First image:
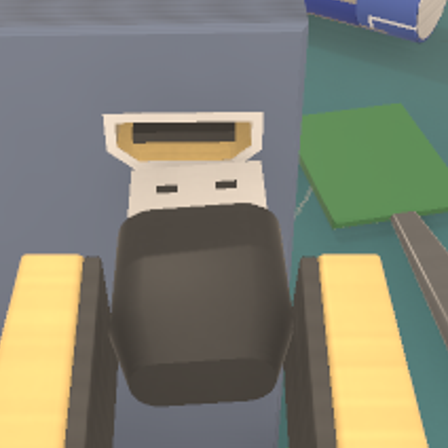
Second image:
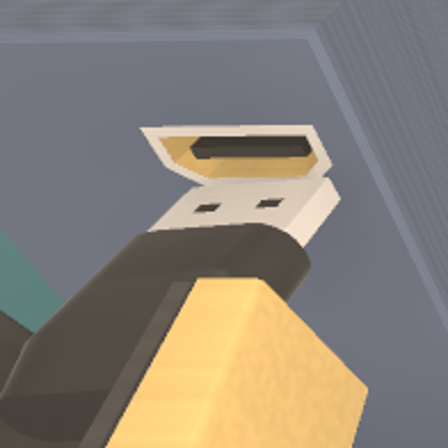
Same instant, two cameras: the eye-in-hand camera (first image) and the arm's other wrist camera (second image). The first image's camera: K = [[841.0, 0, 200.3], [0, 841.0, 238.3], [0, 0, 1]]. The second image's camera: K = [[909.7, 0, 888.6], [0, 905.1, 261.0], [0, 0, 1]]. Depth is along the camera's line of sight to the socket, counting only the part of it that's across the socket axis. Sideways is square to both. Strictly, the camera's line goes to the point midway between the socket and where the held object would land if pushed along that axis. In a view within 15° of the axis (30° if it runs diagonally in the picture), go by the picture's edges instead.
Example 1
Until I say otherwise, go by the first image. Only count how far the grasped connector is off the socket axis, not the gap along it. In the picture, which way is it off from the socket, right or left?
right
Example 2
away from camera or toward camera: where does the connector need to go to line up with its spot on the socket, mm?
toward camera, 4.4 mm
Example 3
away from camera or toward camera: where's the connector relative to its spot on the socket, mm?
away from camera, 4.4 mm
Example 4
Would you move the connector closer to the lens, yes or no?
Yes
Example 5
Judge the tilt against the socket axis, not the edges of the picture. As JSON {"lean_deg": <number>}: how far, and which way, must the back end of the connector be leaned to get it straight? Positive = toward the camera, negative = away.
{"lean_deg": -2}
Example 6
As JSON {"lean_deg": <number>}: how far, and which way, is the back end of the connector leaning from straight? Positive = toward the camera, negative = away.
{"lean_deg": 2}
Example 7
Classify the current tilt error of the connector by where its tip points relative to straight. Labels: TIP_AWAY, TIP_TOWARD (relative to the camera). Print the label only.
TIP_AWAY
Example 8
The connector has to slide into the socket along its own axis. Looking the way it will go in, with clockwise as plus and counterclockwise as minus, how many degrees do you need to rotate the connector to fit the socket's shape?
+4°
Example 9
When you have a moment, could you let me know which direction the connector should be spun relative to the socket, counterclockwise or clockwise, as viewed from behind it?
Clockwise
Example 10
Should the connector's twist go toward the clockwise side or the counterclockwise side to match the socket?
clockwise
